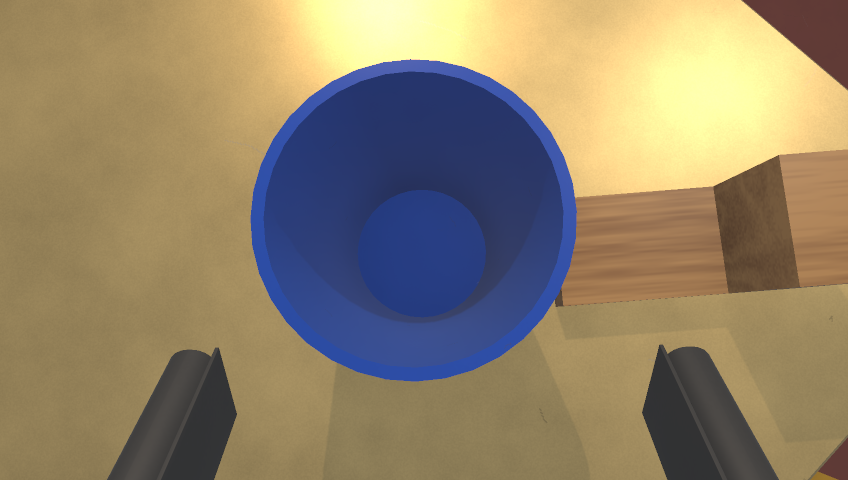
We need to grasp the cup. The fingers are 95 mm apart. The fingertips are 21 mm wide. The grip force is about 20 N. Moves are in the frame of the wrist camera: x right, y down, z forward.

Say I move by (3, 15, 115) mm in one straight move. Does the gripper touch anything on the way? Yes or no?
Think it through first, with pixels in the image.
Path of the gripper's tip: (437, 380) to (437, 352)
Height above the table: 112 mm to -4 mm
After 107 mm, a finger hits the table at (321, 373).
Answer: Yes

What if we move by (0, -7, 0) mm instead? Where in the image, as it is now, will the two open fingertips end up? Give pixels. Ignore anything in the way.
(228, 352) and (650, 350)

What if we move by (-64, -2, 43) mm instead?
(60, 341) and (377, 339)

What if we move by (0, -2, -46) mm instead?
(127, 443) and (769, 441)

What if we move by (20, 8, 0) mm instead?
(315, 416) and (737, 414)

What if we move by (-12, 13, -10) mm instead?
(157, 452) and (610, 450)

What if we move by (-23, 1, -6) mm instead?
(115, 392) and (555, 389)
